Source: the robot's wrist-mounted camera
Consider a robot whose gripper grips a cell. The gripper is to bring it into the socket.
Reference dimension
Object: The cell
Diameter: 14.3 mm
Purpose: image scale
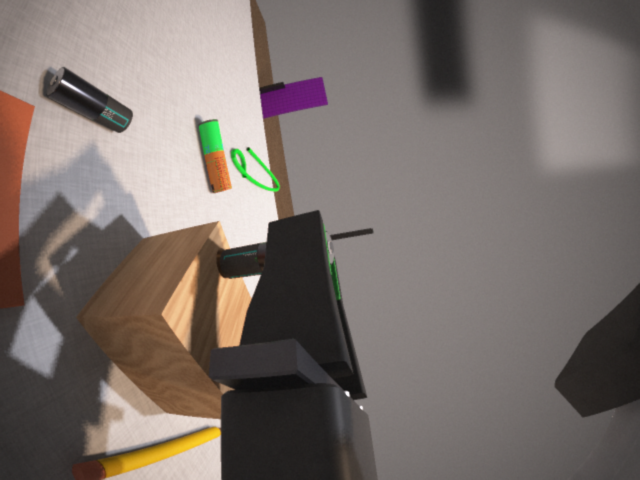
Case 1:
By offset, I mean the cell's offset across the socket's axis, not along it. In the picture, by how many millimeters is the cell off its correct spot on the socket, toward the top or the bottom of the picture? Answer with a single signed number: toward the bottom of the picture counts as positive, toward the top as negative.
+1 mm
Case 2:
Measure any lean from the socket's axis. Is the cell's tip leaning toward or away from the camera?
It's leaning away from the camera.
